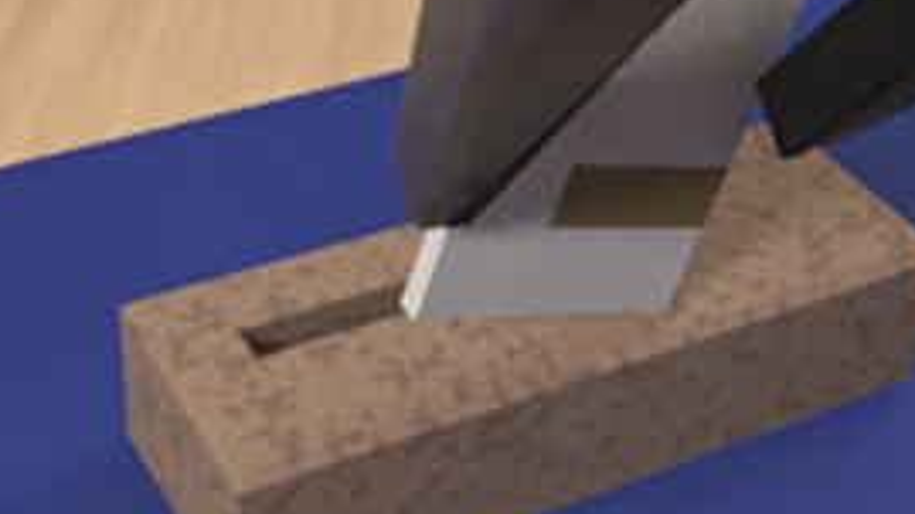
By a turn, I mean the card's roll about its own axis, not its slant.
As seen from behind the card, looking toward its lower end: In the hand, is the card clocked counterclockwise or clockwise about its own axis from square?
Counterclockwise
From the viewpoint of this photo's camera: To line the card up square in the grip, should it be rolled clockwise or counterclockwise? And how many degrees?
7 degrees clockwise
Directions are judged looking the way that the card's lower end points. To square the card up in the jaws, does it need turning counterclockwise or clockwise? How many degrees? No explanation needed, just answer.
7 degrees clockwise
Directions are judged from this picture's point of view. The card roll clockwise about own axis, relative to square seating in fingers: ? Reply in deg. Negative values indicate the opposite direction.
-7
